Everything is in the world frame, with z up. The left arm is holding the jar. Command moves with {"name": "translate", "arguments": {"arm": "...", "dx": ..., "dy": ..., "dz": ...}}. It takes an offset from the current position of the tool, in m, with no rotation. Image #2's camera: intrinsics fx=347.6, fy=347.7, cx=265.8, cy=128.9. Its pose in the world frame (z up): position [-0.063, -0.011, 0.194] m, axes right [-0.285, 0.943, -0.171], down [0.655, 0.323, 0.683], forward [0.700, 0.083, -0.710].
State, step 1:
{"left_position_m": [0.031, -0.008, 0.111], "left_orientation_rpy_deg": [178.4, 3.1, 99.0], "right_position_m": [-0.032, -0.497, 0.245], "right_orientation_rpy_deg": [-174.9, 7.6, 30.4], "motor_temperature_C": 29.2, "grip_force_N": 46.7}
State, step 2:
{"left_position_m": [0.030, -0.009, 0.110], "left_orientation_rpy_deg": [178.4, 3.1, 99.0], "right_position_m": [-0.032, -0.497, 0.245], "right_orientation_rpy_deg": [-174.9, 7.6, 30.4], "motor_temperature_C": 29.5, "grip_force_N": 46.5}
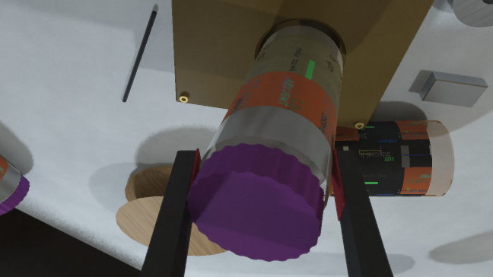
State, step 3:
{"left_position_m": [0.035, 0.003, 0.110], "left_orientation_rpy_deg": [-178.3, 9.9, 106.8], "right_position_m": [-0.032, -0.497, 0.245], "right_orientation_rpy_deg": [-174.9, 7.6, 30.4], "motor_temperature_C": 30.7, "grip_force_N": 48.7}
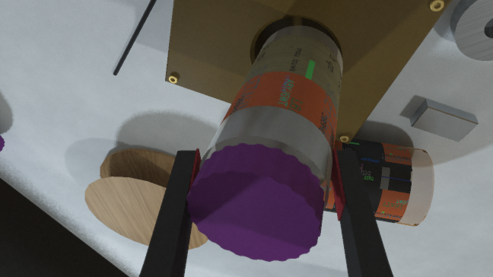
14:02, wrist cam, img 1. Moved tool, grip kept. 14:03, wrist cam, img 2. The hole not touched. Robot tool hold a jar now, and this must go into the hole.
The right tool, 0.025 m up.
{"name": "translate", "arguments": {"arm": "right", "dx": 0.000, "dy": 0.000, "dz": 0.025}}

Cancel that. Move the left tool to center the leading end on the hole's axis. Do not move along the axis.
{"name": "translate", "arguments": {"arm": "left", "dx": -0.001, "dy": -0.004, "dz": 0.000}}

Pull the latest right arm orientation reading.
[-174.9, 7.6, 30.4]

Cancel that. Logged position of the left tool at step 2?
[0.030, -0.009, 0.110]
